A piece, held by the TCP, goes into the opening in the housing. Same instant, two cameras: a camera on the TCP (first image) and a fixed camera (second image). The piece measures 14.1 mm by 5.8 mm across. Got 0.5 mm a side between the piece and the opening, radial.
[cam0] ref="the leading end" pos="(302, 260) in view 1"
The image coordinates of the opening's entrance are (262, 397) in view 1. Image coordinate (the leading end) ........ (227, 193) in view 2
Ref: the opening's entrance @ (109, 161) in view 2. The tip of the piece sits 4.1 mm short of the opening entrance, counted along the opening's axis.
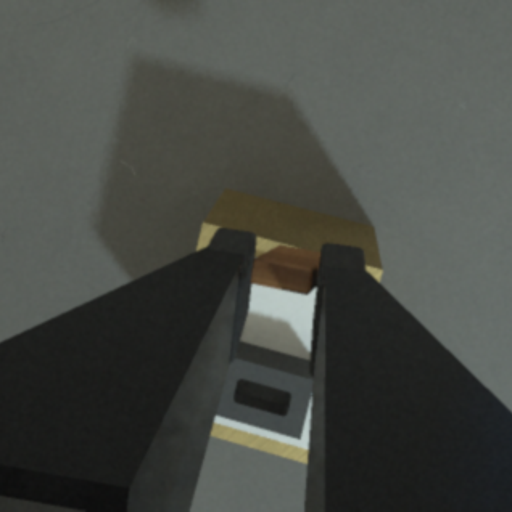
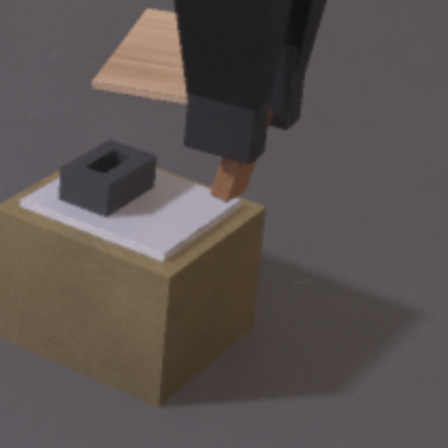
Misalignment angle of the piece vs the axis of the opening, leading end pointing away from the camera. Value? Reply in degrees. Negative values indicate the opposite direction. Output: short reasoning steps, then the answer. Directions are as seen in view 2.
If it were straight, the piece would be seen about 63° from end-on
It's seen about 70° from end-on
Its tail end leans 70 - 63 = 7° away from the camera, so its leading end points toward the camera
Answer: -7
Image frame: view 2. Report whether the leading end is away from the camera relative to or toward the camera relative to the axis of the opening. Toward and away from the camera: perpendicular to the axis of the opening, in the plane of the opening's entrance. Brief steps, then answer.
View 2: leading end at (227, 193), opening at (109, 161)
View 1: leading end at (302, 260), opening at (262, 397)
Let g be the gap along the axis, d the offset away from view 2's camera, and s the offset to the right in view 2
s ≈ 33.5 mm
In view 2 it looks -6.6 mm out along the axis: 0.9 g + 0.44 d - 0.02 s = -6.6
In view 1 it looks 3.6 mm across the axis (right is positive): -0.88 d - 0.47 s = 3.6
Solving: g = 4.2 mm, d = -22.0 mm
Answer: Toward
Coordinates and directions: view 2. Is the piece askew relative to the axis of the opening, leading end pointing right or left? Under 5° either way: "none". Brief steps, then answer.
Leading end at (227, 193)
10 mm back along its center line: (239, 160)
If it were straight, that would be at (230, 160)
The difference has a component of 8.3 px right
At about 3.73 px/mm, that's 8.3 / 3.73 = 2.2 mm
Its tail end leans asin(2.2 / 10) = 13° that way, so its leading end points left
Answer: Left
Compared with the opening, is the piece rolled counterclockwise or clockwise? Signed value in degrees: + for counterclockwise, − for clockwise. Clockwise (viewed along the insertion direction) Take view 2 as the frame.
+7
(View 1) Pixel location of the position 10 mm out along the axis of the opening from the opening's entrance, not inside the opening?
(258, 418)
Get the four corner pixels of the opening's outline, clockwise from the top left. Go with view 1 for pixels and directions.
(237, 377), (292, 393), (287, 417), (232, 401)
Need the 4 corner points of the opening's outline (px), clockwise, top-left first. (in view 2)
(84, 166), (114, 149), (133, 156), (104, 174)
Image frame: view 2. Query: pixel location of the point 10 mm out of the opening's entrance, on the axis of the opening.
(111, 129)
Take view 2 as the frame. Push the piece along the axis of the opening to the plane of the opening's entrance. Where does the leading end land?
(226, 207)
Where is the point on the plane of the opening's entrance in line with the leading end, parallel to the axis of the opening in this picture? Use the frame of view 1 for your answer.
(303, 255)
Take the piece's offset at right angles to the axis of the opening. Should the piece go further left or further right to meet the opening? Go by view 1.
left
